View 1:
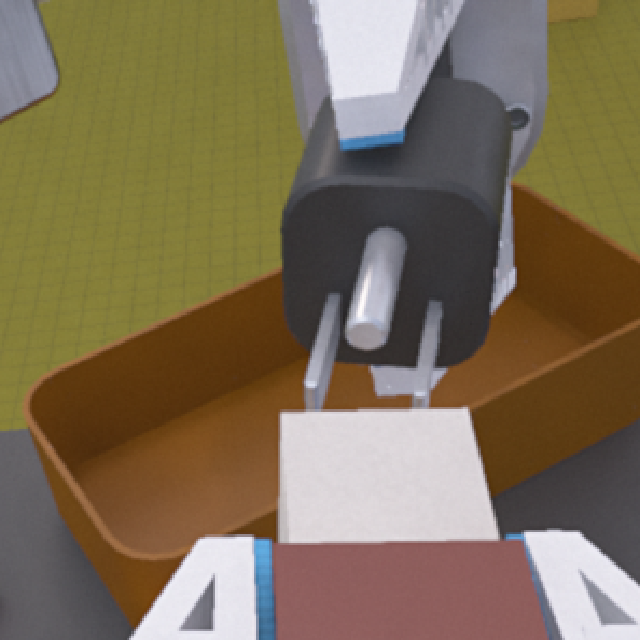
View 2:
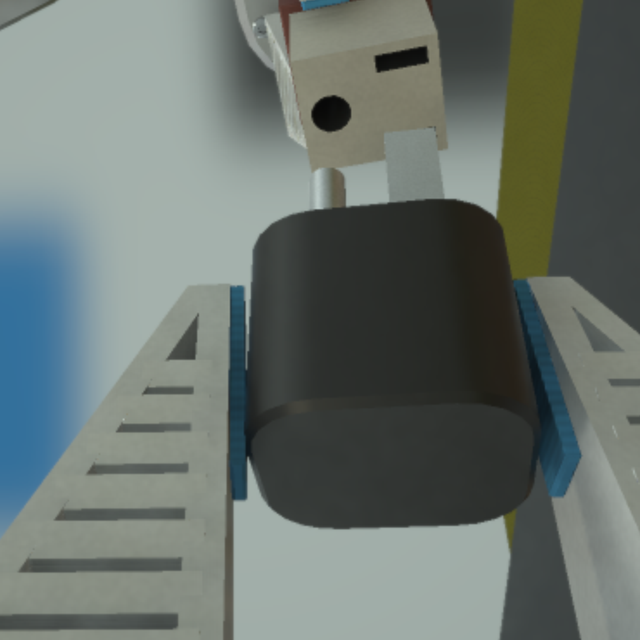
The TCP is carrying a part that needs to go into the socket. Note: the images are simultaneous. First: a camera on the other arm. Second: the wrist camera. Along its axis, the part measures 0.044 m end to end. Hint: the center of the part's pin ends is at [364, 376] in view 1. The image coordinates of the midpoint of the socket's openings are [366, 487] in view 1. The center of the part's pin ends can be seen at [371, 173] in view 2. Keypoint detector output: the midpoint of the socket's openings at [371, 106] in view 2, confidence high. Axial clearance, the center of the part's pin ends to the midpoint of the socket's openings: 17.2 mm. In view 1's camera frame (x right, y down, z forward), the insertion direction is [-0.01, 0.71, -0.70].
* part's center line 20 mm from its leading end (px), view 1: [387, 274]
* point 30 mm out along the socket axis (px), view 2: [390, 215]
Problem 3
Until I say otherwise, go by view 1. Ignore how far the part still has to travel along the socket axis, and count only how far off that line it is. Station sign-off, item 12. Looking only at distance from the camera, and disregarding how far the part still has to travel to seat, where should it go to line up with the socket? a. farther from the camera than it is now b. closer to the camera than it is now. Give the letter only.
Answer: a
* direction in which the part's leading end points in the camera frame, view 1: [-0.23, 0.74, -0.63]
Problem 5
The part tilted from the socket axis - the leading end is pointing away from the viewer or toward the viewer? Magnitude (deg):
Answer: away, 1°
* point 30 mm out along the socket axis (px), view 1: [344, 323]
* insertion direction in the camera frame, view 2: [0.05, -0.60, 0.80]
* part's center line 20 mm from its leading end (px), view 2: [379, 289]
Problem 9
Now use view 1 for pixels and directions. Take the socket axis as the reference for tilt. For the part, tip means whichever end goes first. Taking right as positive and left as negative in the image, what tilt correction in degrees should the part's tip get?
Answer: 14°
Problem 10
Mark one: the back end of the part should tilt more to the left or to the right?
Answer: left
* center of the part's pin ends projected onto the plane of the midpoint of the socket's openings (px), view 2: [362, 116]
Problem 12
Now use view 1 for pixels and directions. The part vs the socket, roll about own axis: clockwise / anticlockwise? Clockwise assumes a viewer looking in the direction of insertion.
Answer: clockwise
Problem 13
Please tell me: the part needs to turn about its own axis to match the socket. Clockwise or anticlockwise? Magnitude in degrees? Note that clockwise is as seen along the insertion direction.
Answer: anticlockwise, 3°
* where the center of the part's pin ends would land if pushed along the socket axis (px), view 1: [379, 476]
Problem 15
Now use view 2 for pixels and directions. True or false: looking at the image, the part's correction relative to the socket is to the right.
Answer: True
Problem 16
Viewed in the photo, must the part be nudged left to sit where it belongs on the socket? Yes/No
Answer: No
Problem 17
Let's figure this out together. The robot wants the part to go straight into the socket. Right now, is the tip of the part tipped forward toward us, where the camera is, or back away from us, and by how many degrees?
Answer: Forward toward us, 13 degrees.
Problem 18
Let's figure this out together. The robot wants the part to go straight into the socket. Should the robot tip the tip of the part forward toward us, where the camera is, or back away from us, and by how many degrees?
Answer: Back away from us, 13 degrees.
